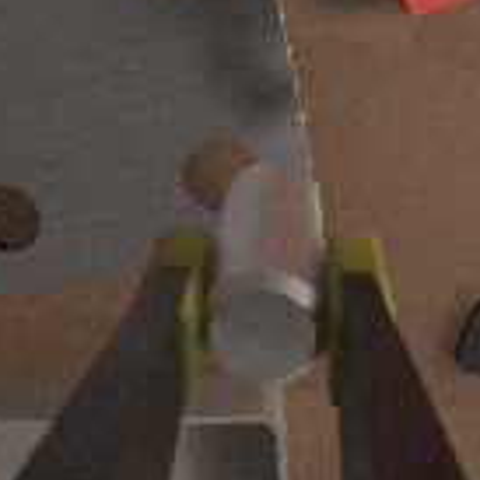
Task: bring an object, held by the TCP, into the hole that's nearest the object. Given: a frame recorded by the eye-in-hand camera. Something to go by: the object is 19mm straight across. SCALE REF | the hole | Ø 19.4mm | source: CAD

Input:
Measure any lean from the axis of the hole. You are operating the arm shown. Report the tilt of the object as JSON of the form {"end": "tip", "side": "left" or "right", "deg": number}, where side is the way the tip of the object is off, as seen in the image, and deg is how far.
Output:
{"end": "tip", "side": "right", "deg": 3}

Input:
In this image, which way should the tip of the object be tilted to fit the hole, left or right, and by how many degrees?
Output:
Left, 3 degrees

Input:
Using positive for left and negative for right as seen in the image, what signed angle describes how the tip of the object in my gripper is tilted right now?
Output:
-3°

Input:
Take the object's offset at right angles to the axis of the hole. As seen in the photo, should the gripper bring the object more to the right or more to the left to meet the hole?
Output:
It should bring it more to the left.

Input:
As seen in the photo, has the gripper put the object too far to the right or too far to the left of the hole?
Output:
It has put it too far to the right.

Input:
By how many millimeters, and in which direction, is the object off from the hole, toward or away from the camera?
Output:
9.2 mm toward the camera

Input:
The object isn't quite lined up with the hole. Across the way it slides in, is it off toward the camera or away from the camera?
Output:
toward

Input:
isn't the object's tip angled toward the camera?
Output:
no

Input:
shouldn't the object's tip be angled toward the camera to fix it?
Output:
yes

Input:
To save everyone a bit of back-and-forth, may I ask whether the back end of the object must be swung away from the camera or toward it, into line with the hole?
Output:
Away
